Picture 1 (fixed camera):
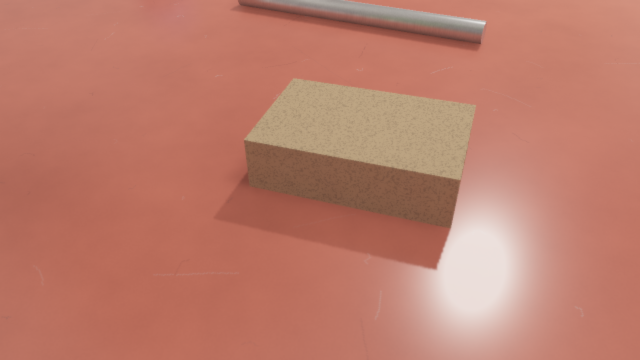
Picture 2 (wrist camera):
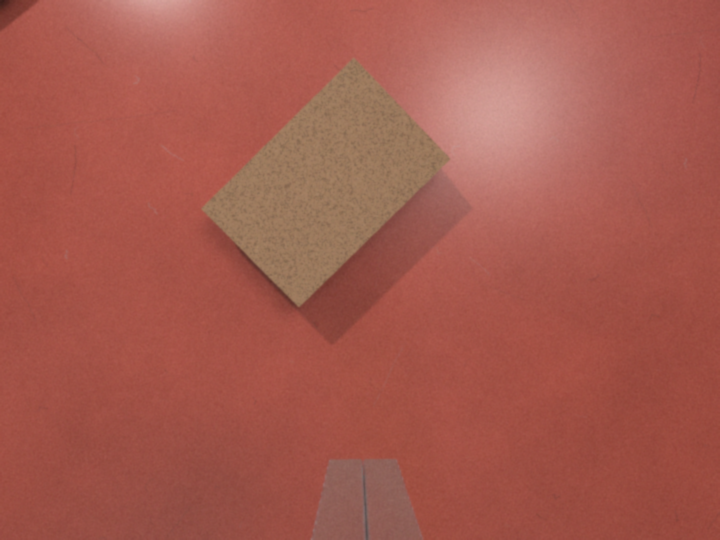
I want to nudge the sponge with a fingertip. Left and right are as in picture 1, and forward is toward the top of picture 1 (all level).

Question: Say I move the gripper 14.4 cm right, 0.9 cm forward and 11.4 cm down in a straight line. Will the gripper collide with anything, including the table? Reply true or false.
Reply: false
